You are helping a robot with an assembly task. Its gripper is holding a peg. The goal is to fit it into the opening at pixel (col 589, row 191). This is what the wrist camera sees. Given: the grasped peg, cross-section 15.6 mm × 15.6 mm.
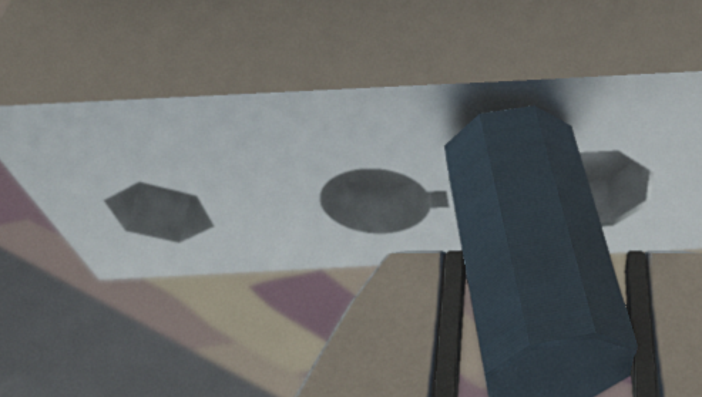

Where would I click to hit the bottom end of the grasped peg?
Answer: [508, 150]
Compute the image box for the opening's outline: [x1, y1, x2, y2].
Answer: [530, 152, 649, 226]
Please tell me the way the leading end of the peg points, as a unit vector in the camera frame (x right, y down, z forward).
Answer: [-0.20, -0.79, 0.58]
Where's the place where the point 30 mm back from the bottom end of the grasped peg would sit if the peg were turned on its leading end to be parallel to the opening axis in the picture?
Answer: [515, 373]
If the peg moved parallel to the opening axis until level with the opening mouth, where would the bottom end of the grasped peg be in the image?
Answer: [508, 142]
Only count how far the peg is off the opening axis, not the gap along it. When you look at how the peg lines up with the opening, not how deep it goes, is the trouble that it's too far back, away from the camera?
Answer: No
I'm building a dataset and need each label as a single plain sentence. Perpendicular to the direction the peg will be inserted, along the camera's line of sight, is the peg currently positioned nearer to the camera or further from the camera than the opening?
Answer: It is positioned nearer to the camera.
